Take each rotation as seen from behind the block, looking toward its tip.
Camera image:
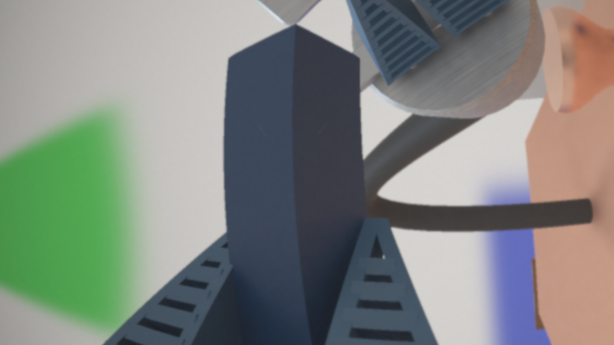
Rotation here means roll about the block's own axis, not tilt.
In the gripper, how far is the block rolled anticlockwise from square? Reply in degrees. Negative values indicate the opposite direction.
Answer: 18
